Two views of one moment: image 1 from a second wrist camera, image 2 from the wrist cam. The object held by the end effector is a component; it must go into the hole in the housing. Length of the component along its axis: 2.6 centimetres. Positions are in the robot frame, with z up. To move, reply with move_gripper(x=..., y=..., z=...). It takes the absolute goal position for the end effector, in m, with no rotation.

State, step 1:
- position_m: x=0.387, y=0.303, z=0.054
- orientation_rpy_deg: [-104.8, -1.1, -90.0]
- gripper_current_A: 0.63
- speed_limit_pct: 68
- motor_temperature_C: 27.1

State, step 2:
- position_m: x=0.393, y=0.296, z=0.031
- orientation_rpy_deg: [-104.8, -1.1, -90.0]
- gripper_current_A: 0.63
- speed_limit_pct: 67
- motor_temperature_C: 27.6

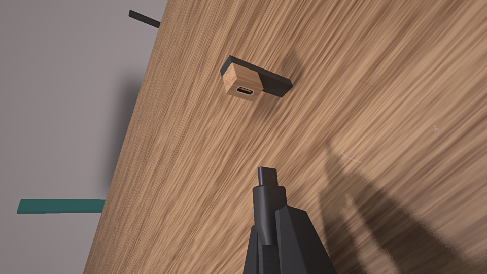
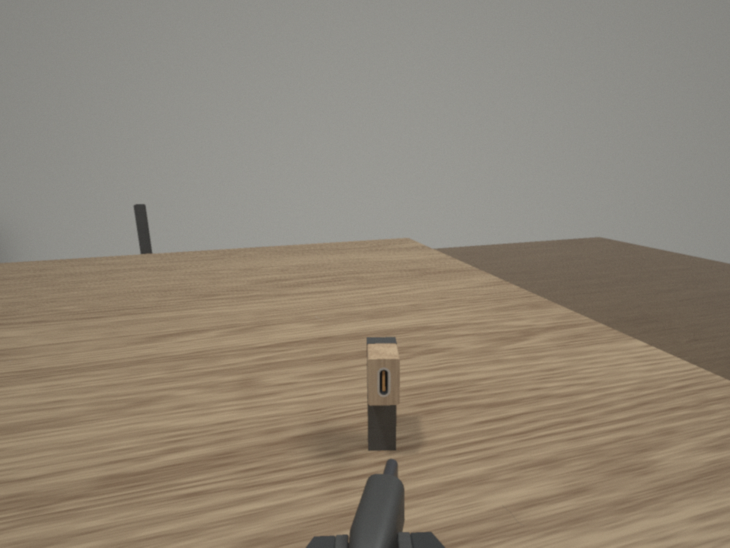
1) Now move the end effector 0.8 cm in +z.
move_gripper(x=0.393, y=0.296, z=0.039)

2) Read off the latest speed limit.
67%
